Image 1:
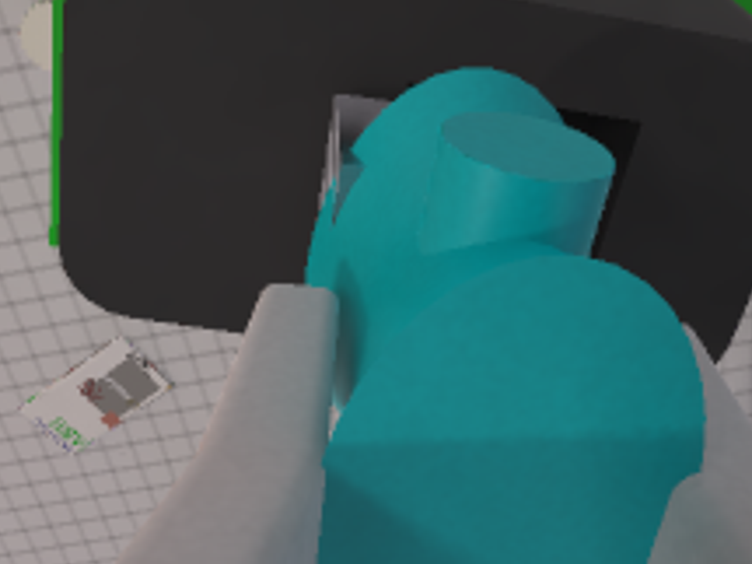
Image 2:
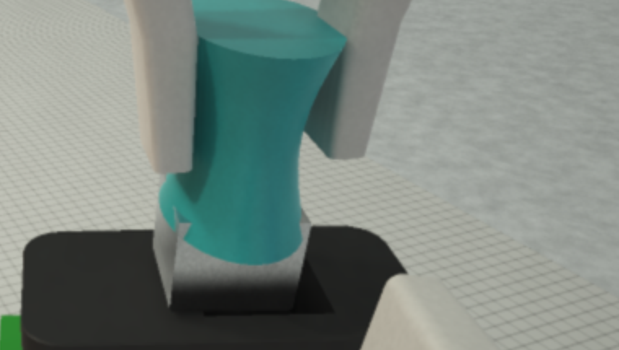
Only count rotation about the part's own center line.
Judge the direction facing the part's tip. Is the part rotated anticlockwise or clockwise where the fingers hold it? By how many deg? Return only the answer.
3° anticlockwise

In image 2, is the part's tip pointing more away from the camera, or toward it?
away

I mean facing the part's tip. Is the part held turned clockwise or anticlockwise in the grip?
anticlockwise

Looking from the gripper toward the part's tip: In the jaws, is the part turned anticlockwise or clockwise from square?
clockwise
